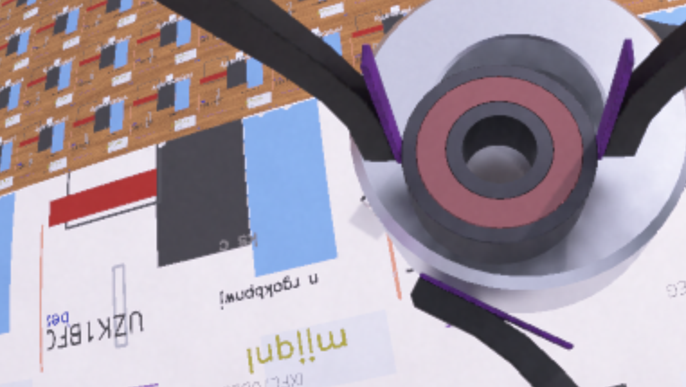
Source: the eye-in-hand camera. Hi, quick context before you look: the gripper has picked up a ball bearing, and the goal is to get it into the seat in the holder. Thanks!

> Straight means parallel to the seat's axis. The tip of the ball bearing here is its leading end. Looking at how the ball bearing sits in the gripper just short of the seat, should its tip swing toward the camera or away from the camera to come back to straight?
Its tip should swing 3° away from the camera.
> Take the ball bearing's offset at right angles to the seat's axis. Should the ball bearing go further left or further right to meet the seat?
right
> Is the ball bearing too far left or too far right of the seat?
left
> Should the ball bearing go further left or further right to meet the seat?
right
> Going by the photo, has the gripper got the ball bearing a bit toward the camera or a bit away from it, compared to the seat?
A bit toward the camera, 16.5 mm.
